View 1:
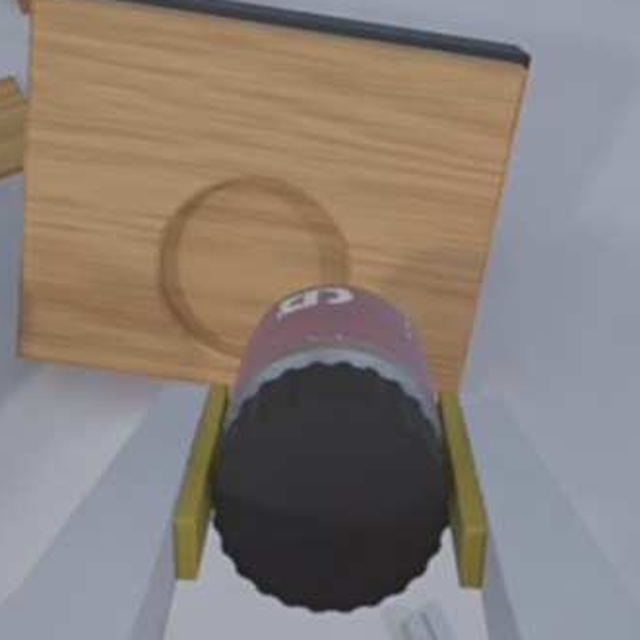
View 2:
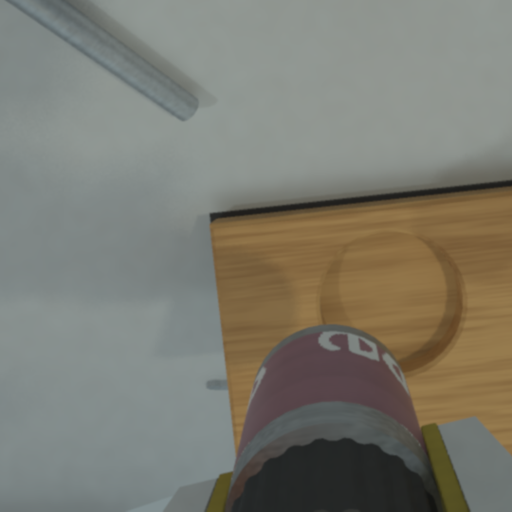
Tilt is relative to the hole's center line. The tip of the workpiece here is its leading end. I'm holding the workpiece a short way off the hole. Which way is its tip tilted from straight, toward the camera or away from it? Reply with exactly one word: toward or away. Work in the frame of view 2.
toward
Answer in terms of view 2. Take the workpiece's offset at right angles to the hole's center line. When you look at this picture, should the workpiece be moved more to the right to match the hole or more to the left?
right
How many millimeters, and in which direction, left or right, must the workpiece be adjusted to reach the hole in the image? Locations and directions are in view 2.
16 mm, right
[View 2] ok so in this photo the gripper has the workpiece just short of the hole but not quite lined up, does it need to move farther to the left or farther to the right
farther to the right
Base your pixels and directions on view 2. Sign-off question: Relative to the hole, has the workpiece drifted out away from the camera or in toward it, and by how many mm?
Out away from the camera, 1 mm
